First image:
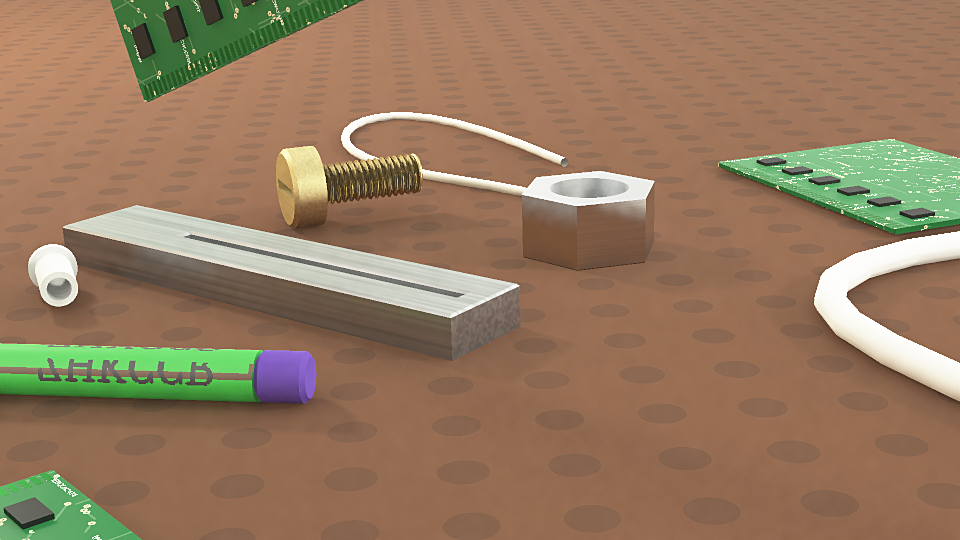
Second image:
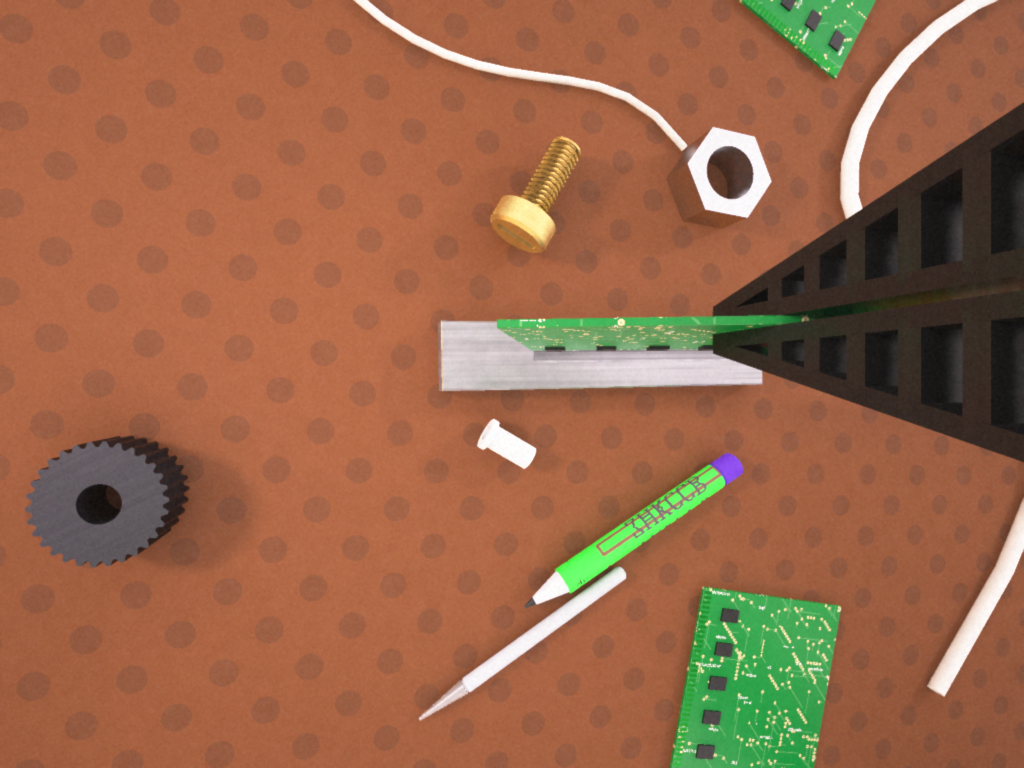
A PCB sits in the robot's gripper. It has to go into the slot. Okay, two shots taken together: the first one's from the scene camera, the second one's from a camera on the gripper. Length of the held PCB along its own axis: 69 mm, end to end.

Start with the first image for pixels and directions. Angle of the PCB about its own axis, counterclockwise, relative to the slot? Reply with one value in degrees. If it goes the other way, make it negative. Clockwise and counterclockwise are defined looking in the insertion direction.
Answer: -1
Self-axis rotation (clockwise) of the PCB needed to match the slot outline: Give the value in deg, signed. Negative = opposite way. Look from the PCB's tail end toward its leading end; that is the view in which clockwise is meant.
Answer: -1
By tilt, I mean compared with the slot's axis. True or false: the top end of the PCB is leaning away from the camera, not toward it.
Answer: True
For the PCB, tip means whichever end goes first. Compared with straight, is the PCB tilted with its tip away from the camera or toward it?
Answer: It's tilted with its tip toward the camera.
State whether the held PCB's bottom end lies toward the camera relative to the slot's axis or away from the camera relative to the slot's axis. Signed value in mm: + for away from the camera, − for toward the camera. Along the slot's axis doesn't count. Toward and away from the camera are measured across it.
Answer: +10
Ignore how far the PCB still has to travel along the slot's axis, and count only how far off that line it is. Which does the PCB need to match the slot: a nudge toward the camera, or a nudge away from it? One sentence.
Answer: It needs a nudge toward the camera.
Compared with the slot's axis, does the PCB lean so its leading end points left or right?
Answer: right
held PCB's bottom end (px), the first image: (253, 51)
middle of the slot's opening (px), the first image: (312, 261)
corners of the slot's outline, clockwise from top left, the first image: (180, 235), (191, 232), (465, 291), (455, 296)
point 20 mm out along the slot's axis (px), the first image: (306, 179)
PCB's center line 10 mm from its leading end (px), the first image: (239, 10)
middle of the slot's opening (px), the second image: (647, 355)
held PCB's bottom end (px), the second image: (679, 346)
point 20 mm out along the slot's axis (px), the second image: (673, 352)
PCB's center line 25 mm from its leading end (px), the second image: (695, 340)
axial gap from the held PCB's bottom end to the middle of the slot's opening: 49 mm
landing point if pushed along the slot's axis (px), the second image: (612, 354)
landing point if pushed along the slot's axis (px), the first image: (269, 251)
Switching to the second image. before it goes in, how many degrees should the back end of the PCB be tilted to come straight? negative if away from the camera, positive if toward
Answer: -21°
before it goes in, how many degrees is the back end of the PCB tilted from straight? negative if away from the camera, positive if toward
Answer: +21°
